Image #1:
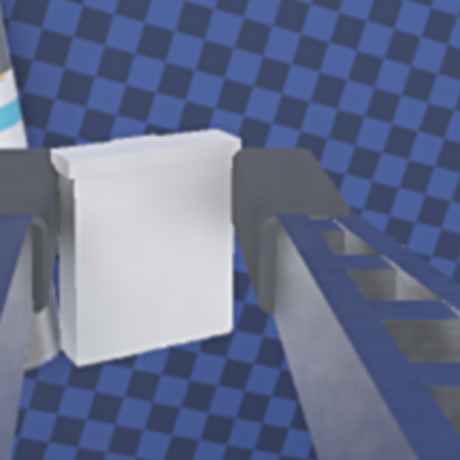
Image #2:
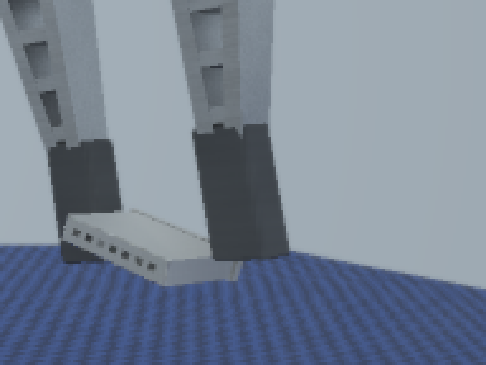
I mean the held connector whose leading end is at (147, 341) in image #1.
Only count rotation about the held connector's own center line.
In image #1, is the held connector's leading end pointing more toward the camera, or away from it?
Away

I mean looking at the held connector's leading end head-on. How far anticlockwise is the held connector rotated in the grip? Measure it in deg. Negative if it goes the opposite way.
-25.3
